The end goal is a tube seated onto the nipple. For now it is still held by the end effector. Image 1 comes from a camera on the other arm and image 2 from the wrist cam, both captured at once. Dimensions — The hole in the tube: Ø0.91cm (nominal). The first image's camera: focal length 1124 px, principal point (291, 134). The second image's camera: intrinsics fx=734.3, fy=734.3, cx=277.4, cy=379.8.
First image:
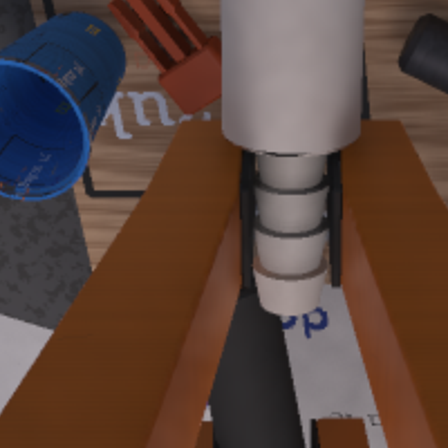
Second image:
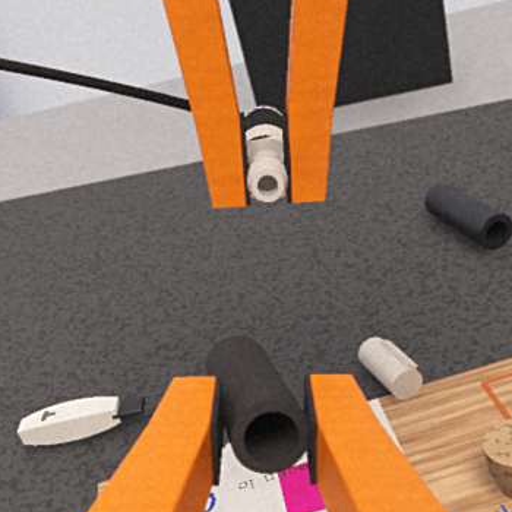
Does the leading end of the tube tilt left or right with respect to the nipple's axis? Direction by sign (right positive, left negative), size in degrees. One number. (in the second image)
-10
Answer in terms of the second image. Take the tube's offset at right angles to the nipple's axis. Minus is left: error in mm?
-5.7 mm
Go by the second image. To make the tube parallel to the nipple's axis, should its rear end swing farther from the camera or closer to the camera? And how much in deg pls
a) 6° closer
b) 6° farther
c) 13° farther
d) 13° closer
b
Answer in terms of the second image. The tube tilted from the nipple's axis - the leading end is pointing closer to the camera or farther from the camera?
Farther
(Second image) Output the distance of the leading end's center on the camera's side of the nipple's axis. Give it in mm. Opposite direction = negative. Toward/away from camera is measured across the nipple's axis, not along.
-34.4
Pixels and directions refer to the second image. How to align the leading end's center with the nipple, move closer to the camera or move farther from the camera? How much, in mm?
Closer, 34.4 mm
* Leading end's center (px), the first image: (228, 282)
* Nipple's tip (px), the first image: (289, 301)
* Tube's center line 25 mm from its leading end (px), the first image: (259, 433)
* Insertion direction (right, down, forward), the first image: [0.01, -0.94, -0.33]
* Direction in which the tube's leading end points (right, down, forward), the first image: [-0.17, -0.95, -0.24]
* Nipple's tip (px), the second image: (267, 185)
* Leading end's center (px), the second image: (236, 365)
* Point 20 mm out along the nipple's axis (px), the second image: (269, 206)
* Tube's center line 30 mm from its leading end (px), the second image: (263, 420)
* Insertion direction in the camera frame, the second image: [-0.03, -0.43, 0.90]
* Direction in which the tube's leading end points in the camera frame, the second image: [-0.20, -0.33, 0.92]
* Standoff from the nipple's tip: 14.6 mm
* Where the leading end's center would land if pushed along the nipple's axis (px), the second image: (238, 339)
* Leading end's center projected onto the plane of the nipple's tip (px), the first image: (227, 190)
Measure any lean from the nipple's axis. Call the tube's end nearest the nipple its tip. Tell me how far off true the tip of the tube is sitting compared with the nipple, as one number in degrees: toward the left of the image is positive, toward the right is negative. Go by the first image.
10°
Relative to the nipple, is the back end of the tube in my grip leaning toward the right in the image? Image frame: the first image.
Yes
